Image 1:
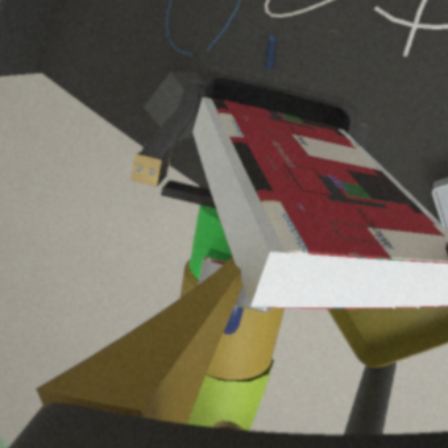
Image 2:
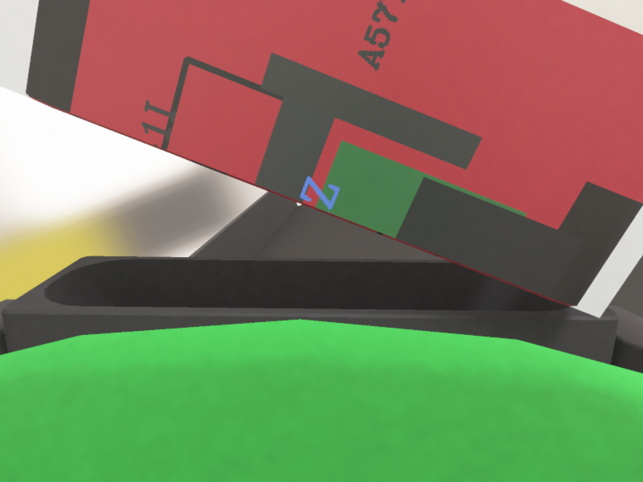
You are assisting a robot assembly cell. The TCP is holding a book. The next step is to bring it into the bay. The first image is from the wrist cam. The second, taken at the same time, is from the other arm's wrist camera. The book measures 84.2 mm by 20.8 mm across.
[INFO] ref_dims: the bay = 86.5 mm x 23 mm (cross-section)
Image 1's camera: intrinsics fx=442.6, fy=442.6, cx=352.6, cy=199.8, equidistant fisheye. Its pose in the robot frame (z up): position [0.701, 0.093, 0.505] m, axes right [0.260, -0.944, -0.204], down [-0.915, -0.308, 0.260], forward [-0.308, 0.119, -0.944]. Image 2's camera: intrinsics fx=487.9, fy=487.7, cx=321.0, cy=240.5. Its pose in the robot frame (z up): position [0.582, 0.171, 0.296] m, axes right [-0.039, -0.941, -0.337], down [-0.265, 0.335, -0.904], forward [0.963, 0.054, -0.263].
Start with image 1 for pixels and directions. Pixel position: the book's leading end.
x=273, y=130

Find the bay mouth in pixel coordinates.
x=276, y=111

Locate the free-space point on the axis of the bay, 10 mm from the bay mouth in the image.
x=276, y=114

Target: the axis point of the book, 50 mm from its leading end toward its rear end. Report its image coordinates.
x=303, y=173

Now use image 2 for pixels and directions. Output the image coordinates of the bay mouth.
x=313, y=281

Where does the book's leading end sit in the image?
x=316, y=187

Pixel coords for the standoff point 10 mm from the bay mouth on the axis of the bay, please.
x=313, y=224

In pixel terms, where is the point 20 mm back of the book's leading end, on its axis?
x=369, y=49

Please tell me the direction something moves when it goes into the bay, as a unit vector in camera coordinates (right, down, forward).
[-0.01, 0.96, 0.27]

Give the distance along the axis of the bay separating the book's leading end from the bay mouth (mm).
17 mm

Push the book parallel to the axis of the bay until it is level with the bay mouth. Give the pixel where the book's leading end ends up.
x=314, y=299

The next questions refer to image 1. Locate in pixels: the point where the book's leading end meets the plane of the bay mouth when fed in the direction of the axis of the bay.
x=274, y=124

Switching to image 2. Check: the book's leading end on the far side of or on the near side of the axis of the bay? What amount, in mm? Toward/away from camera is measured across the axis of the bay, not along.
near side, 8 mm

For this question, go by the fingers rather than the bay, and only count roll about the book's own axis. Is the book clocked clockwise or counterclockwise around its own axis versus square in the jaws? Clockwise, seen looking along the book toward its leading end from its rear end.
clockwise

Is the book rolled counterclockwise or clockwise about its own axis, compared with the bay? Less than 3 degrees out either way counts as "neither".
clockwise

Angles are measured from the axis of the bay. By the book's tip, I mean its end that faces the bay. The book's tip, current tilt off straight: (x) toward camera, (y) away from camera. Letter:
y

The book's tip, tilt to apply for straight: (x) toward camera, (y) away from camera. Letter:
x

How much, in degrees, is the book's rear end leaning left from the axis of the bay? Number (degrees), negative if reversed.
-19.8

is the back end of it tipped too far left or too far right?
right

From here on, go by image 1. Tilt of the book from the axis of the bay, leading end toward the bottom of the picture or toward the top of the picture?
up

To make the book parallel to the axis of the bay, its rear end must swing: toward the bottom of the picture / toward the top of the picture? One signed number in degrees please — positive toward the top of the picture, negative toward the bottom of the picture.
11.9

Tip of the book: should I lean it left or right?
Right.
